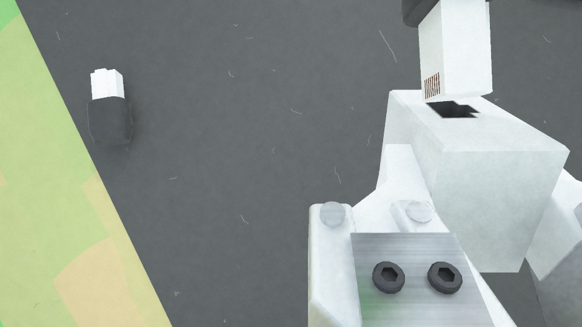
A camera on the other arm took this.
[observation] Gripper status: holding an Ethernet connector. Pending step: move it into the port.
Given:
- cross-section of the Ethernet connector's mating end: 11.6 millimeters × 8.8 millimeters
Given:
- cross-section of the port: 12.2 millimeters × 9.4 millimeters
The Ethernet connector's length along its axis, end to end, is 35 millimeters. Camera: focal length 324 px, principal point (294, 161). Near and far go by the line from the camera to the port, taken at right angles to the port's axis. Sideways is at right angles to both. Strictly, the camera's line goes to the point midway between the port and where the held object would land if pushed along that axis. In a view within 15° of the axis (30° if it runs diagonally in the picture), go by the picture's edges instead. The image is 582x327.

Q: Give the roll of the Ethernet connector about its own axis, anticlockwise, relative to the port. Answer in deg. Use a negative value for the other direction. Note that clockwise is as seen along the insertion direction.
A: -3
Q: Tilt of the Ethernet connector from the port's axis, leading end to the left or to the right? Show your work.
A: Leading end at (452, 97)
10 mm back along its center line: (449, 39)
If it were straight, that would be at (465, 37)
The difference has a component of 15.8 px to the left
At about 6.58 px/mm, that's 15.8 / 6.58 = 2.4 mm
Its rear end leans asin(2.4 / 10) = 14° that way, so its leading end points to the right
Answer: Right
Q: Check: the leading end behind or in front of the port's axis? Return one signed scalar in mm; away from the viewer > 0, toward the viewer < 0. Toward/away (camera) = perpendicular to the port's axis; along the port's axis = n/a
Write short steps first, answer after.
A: Leading end at (452, 97), port at (448, 108)
Gap along the axis ≈ 8.4 mm
Pushed straight in, it lands at (442, 141)
Its miss has a component of 32.8 px toward the viewer
Scale that way ≈ 1.59 px/mm
Offset = 32.8 / 1.59 = 20.6 mm
Answer: -20.6
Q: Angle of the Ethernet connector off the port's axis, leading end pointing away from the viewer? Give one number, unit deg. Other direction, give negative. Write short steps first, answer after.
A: If it were straight, the Ethernet connector would be seen about 75° from end-on
It's seen about 95° from end-on
Its rear end leans 95 - 75 = 20° away from the viewer, so its leading end points toward the viewer
Answer: -20
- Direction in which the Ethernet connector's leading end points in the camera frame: [0.08, 1.00, 0.06]
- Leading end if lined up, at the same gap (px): (456, 73)
